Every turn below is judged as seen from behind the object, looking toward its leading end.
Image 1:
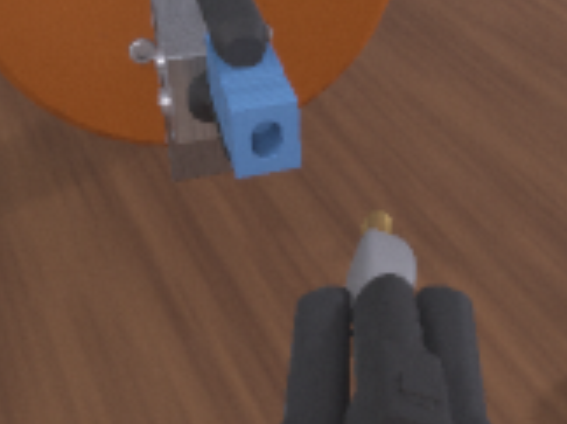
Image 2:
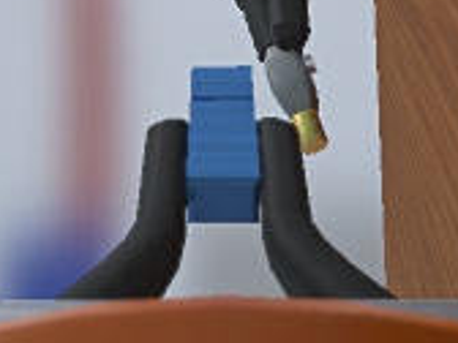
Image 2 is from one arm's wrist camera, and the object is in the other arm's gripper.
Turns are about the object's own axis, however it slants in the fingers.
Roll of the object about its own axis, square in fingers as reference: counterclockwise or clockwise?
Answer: clockwise
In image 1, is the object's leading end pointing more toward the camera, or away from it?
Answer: away
